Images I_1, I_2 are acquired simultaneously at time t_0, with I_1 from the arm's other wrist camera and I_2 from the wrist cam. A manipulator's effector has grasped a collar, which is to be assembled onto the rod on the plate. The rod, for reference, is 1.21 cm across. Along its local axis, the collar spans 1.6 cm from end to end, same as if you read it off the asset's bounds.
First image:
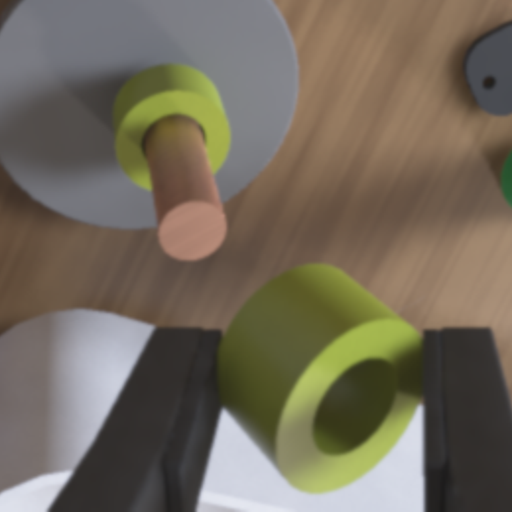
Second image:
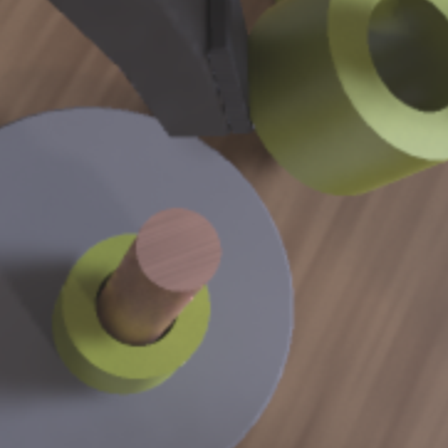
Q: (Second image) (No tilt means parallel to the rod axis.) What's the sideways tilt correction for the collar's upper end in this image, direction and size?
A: Left, 21°

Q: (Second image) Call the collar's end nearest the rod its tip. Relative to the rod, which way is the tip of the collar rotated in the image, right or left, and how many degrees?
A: Left, 21 degrees

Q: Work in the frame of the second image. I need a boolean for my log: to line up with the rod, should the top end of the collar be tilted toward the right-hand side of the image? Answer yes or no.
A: no

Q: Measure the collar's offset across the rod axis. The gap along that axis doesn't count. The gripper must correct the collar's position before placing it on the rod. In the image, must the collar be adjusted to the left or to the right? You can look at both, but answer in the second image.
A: To the left

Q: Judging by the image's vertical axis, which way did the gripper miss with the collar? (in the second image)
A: Up

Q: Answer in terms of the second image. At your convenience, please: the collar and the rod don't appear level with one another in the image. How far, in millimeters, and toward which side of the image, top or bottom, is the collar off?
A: Toward the top, 7.5 mm
